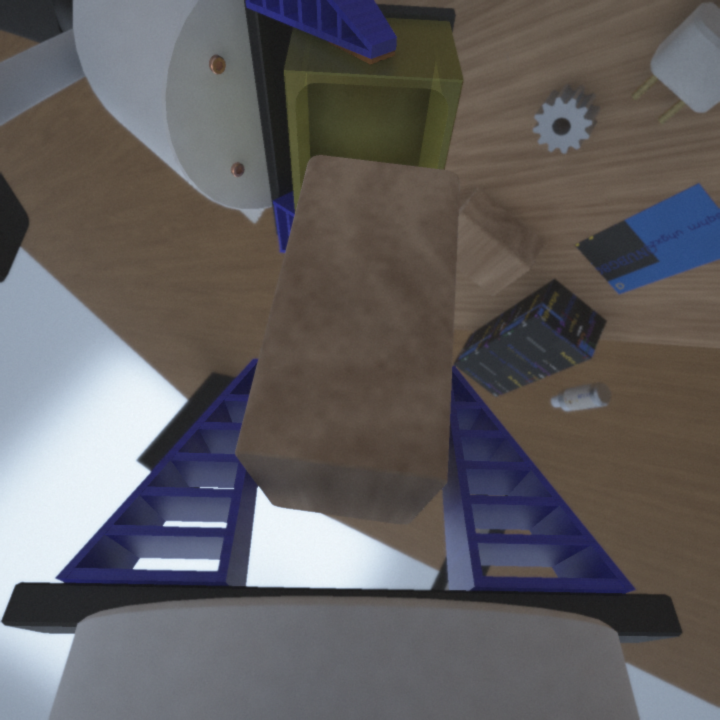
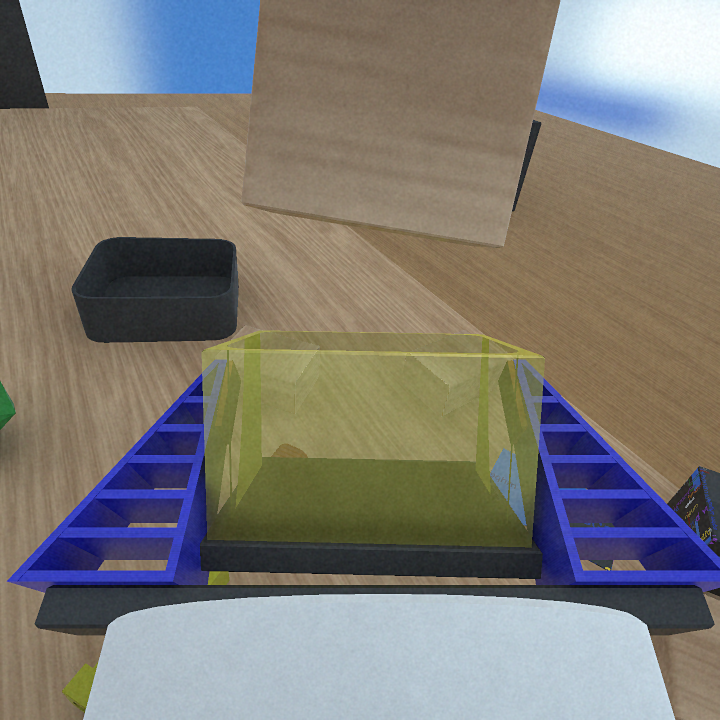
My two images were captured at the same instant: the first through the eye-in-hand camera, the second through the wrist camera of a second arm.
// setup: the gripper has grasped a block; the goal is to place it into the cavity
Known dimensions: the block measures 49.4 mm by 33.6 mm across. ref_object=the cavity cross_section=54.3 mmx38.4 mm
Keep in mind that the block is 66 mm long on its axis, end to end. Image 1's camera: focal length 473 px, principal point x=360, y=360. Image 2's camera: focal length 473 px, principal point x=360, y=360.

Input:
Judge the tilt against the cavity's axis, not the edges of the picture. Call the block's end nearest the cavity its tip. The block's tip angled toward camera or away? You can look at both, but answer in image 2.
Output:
away
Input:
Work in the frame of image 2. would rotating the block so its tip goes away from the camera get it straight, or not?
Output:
no
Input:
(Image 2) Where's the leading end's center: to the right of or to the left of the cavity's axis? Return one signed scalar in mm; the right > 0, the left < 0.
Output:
0
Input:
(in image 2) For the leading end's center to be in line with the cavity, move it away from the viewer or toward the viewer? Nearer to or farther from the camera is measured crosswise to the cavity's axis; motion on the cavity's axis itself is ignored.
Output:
Toward
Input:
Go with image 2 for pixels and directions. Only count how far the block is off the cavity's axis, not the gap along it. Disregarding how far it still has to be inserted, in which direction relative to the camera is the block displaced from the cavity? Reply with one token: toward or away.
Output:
away
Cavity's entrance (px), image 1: x=367, y=184
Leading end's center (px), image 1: x=376, y=239
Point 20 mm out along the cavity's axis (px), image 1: x=366, y=230
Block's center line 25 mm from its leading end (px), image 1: x=365, y=321
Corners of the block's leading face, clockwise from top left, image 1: x=306, y=152, x=463, y=170, x=425, y=301, x=316, y=287
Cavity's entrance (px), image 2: x=371, y=340
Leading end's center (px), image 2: x=372, y=228
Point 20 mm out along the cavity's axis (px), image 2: x=373, y=245
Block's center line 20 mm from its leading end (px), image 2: x=388, y=127
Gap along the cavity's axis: 24 mm
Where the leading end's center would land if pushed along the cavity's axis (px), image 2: x=370, y=339
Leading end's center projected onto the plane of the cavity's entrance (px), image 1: x=375, y=184
